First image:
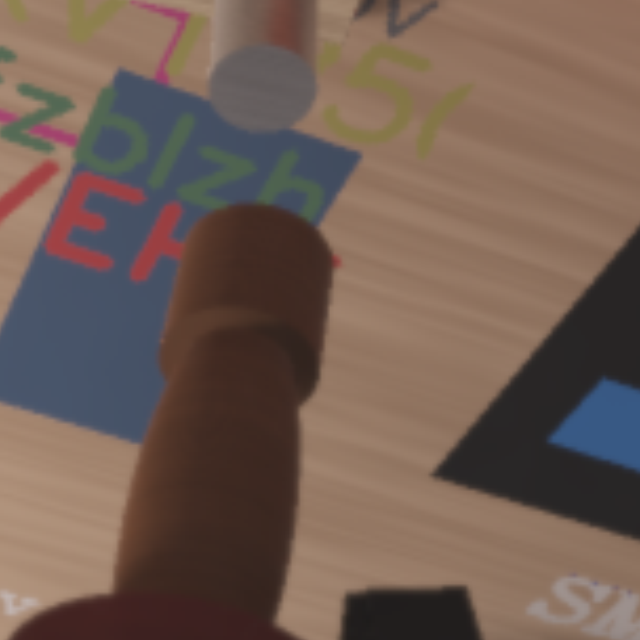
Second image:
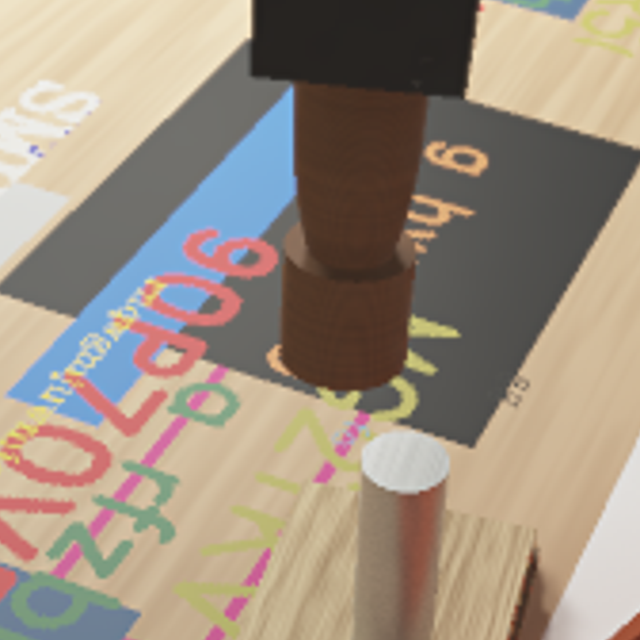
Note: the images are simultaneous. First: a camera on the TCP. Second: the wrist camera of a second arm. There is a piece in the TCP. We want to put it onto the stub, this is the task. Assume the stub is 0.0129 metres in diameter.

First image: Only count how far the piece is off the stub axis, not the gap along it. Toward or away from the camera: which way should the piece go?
Toward the camera
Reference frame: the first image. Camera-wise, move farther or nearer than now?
Nearer
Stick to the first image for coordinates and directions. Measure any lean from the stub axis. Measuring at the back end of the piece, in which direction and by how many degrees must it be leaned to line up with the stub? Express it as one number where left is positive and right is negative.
-5.4°
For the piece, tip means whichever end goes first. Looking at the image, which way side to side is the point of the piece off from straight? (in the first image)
Right
